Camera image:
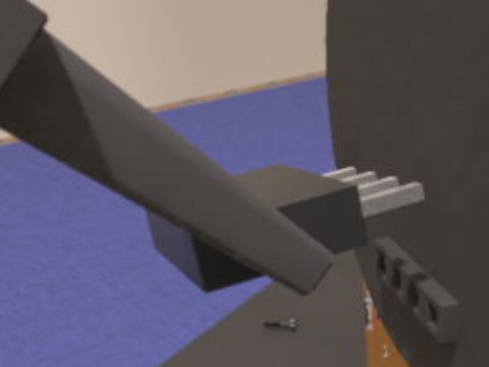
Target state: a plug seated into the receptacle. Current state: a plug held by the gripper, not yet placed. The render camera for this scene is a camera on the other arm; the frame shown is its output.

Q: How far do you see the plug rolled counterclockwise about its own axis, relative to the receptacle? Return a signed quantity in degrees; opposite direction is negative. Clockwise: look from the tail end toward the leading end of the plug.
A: +8

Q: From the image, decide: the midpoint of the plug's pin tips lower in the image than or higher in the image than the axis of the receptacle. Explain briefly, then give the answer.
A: Leading end at (384, 181), receptacle at (404, 288)
Gap along the axis ≈ 2.8 mm
Pushed straight in, it lands at (400, 179)
Its miss has a component of 108.2 px up in the image
Scale that way ≈ 5.88 px/mm
Offset = 108.2 / 5.88 = 18.4 mm
Answer: higher

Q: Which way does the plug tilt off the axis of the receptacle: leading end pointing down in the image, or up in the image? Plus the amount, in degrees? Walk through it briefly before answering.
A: Leading end at (384, 181)
30 mm back along its center line: (213, 230)
If it were straight, that would be at (206, 211)
The difference has a component of 20.4 px down in the image
At about 6.41 px/mm, that's 20.4 / 6.41 = 3.2 mm
Its tail end leans asin(3.2 / 30) = 6° that way, so its leading end points up in the image
Answer: 6 degrees up

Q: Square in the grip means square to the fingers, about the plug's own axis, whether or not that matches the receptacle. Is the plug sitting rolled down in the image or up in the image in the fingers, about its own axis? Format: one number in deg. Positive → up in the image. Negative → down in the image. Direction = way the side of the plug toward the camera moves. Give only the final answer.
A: +8

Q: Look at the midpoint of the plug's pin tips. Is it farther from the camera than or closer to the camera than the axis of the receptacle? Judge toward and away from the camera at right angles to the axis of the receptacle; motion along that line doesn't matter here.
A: closer

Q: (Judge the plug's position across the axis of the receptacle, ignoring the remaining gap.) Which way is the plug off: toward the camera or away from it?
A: Toward the camera, 7.4 mm.

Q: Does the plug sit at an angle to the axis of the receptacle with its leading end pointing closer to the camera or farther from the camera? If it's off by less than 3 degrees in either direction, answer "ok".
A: farther
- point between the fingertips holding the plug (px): (267, 231)
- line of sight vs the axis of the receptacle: 71 degrees
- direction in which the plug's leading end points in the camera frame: [0.92, -0.29, 0.27]
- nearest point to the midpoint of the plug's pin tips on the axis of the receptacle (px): (389, 291)
